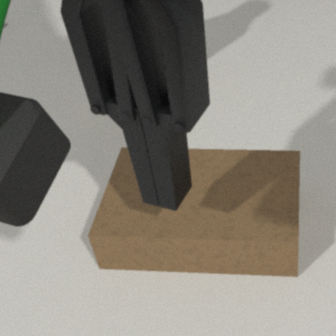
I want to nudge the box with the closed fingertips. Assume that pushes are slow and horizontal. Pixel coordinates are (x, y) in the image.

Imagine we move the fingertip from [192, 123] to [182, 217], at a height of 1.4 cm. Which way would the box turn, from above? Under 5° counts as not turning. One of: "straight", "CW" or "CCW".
CCW
